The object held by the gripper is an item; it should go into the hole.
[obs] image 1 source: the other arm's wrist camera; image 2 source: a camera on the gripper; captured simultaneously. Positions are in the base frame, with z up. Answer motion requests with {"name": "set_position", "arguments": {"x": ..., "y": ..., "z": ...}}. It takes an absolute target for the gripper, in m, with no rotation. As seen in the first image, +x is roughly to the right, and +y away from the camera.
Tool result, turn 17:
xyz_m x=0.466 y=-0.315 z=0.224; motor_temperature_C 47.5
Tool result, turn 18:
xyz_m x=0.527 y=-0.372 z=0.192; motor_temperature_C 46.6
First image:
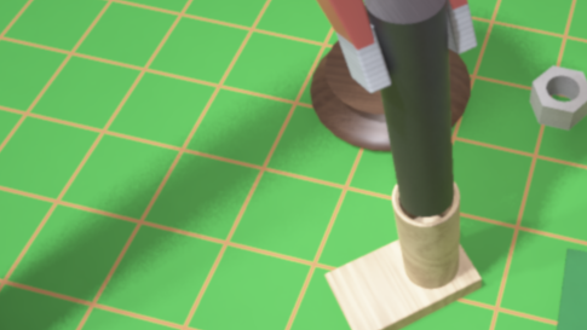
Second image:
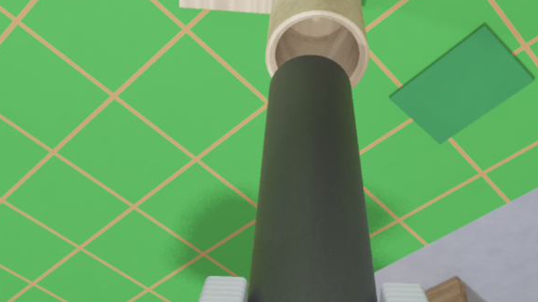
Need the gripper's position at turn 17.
x=0.466 y=-0.315 z=0.224
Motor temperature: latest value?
46.6 C
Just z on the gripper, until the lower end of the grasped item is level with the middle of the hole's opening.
{"name": "set_position", "arguments": {"x": 0.527, "y": -0.372, "z": 0.181}}
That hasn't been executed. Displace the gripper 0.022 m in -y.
{"name": "set_position", "arguments": {"x": 0.527, "y": -0.394, "z": 0.192}}
